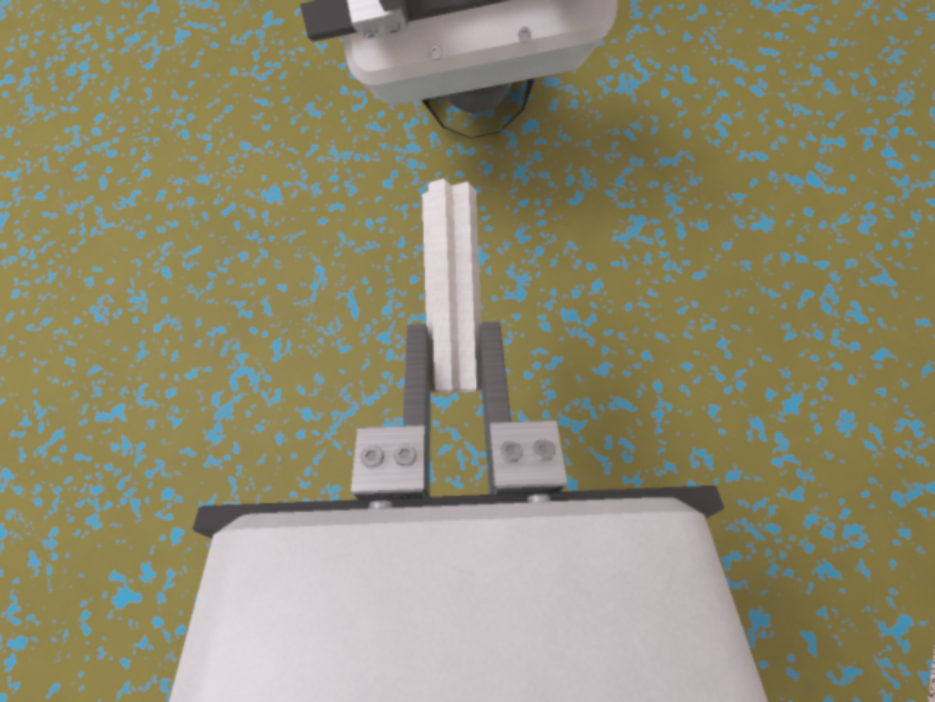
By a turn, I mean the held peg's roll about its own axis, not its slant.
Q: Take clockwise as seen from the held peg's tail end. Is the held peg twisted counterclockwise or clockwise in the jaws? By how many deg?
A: 27 degrees counterclockwise
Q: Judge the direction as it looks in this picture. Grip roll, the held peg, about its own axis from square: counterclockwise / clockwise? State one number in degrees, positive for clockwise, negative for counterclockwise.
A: -27
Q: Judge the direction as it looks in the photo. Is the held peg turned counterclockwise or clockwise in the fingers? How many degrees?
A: 27 degrees counterclockwise
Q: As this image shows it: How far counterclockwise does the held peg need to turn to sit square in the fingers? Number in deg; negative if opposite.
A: -27
